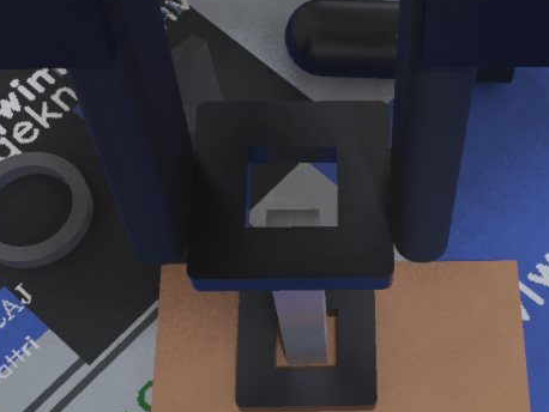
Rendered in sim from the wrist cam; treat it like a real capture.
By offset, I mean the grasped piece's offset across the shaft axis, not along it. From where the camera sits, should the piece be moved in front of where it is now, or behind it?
in front
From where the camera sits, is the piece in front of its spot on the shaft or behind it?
behind
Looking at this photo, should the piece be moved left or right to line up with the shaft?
It should be moved left.
